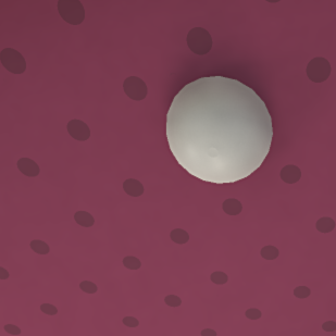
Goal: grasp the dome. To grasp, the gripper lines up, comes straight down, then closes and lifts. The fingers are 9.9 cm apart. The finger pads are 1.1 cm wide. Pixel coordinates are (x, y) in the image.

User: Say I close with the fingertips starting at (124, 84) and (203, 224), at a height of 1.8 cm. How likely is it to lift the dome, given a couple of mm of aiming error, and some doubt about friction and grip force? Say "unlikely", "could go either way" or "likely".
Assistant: unlikely
